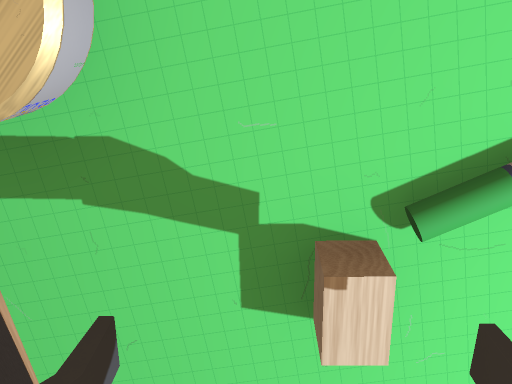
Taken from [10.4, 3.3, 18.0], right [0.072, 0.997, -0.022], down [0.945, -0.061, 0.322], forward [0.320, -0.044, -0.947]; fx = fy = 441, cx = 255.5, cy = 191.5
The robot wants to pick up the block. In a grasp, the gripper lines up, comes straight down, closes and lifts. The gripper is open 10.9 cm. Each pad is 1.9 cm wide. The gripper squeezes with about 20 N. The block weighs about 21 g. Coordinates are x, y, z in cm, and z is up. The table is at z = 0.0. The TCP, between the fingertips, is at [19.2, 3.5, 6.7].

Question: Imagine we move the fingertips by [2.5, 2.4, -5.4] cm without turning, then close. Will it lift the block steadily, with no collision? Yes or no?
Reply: Yes
